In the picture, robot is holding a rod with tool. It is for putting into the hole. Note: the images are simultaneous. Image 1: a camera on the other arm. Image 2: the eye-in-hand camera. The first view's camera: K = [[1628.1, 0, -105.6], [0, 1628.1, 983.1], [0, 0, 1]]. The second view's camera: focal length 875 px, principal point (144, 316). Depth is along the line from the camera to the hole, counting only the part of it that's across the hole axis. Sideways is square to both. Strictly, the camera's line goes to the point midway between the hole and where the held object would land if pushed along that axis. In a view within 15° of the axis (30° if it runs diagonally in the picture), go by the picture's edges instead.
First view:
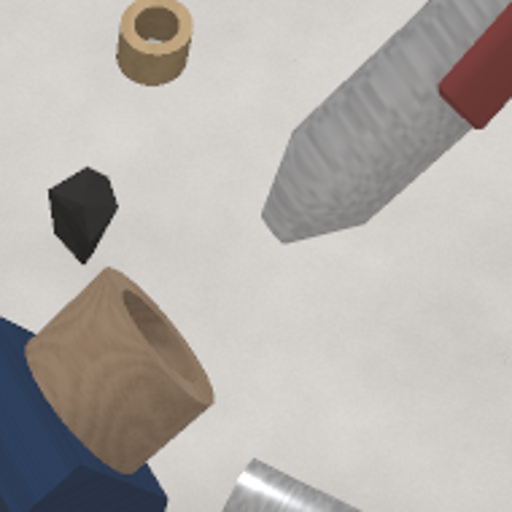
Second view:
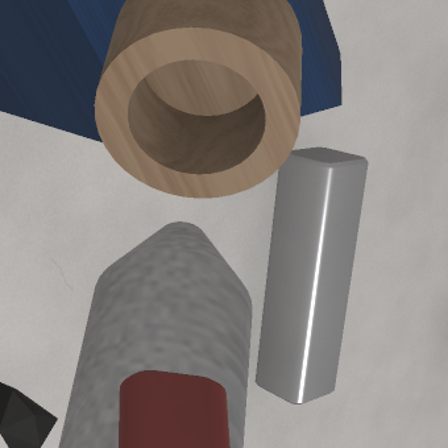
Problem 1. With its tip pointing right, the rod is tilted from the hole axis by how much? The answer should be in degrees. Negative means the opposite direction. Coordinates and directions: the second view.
0
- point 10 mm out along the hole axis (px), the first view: (203, 296)
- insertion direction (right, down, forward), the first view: [-0.69, 0.50, 0.53]
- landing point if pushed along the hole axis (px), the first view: (158, 334)
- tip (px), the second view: (182, 239)
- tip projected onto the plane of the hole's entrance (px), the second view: (199, 121)
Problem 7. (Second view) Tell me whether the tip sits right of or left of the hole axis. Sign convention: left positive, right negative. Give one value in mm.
-0.6
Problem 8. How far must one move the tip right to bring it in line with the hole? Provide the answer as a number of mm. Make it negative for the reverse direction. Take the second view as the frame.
-0.6
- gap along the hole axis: 25.5 mm
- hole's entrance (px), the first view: (160, 336)
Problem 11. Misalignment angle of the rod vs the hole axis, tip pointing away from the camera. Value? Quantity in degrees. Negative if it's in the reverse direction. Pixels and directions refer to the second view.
0
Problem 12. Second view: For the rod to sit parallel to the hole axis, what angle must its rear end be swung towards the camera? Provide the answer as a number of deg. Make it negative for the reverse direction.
0
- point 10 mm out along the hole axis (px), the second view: (189, 163)
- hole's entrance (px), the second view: (195, 120)
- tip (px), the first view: (272, 229)
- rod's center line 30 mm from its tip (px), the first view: (422, 92)
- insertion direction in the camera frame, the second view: [0.13, -0.75, 0.65]
